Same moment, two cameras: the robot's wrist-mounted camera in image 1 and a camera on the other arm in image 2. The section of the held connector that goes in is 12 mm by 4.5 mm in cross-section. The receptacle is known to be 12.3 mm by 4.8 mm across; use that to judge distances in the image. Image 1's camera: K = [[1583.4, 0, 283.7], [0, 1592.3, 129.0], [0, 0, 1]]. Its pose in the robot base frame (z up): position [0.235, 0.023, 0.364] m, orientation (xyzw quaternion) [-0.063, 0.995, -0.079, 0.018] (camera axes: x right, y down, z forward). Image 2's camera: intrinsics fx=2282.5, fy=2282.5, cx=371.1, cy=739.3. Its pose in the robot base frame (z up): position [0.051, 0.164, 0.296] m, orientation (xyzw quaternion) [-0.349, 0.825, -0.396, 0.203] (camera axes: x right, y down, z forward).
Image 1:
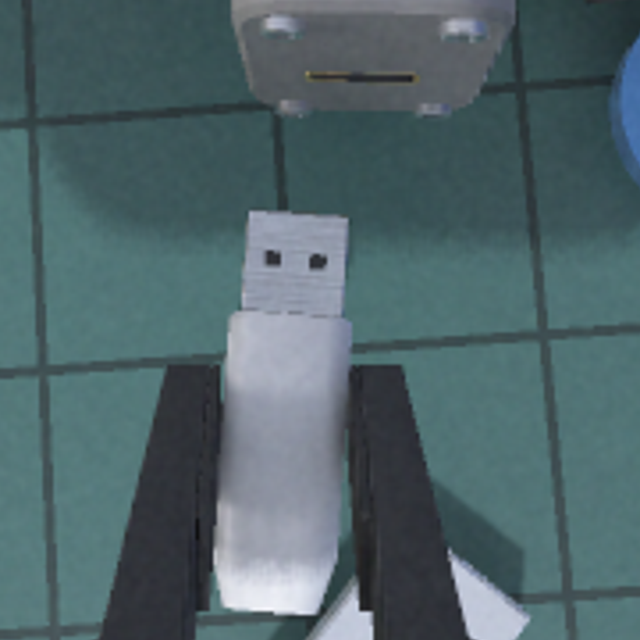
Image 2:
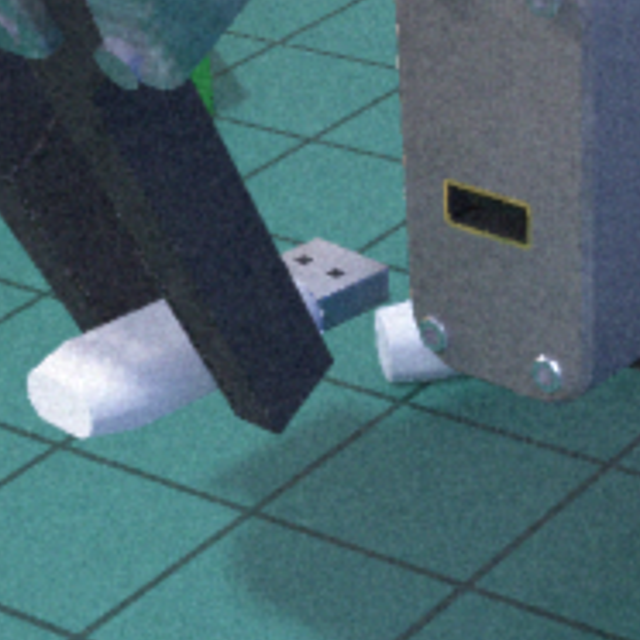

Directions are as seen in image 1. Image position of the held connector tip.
x=298, y=214
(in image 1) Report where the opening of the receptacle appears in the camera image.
x=362, y=77
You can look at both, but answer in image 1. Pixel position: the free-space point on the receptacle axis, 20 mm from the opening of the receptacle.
x=359, y=246
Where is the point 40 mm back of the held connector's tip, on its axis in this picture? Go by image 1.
x=273, y=563
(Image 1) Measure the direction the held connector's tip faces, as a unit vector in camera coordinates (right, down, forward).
[0.07, -0.98, 0.19]
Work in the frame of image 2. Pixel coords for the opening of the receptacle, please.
x=487, y=214
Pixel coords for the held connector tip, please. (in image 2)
x=354, y=268
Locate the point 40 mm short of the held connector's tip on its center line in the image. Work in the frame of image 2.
x=94, y=388
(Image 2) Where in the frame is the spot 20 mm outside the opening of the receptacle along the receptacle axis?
x=377, y=275
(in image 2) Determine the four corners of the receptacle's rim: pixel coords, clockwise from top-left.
x=447, y=183, x=527, y=207, x=528, y=245, x=448, y=220
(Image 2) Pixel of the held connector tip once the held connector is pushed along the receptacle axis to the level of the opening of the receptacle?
x=442, y=220
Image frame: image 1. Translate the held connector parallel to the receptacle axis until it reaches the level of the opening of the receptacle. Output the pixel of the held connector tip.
x=301, y=80
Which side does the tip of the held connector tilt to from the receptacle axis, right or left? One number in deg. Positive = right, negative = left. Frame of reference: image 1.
2.8
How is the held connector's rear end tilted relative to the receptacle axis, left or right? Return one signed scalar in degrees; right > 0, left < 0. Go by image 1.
-2.8
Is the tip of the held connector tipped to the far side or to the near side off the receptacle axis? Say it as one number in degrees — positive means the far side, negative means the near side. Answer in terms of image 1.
1.8
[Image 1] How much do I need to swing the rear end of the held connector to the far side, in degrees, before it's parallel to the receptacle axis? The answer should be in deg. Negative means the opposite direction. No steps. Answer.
1.8
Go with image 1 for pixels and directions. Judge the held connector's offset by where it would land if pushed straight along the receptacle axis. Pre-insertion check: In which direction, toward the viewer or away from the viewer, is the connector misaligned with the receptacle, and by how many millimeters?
Away from the viewer, 3 mm
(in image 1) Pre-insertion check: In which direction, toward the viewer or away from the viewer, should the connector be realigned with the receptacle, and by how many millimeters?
Toward the viewer, 3 mm
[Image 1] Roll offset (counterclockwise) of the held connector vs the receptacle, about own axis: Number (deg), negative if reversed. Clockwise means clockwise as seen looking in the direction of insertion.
-1.5
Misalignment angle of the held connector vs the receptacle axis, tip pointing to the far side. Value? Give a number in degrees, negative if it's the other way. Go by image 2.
-1.3
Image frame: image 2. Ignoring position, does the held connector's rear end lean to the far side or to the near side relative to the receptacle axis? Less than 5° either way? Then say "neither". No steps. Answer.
neither
